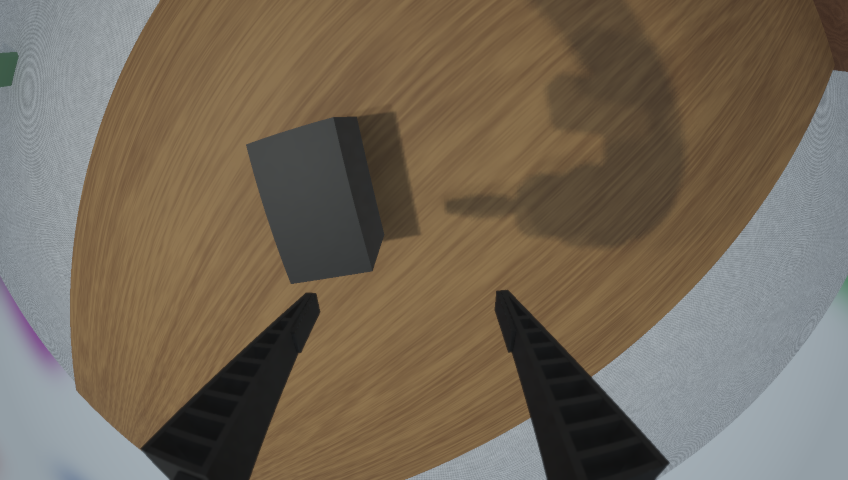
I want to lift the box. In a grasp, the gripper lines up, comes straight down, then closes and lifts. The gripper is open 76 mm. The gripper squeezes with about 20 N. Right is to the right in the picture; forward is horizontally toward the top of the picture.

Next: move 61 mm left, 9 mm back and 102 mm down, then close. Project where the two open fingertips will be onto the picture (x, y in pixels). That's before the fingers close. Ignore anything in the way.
(285, 237) and (381, 234)

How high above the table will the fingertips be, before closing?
42 mm

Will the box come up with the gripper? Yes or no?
Yes

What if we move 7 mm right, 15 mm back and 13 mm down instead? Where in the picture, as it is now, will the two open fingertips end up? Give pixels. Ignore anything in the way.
(345, 314) and (501, 311)

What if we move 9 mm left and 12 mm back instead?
(304, 323) and (472, 323)
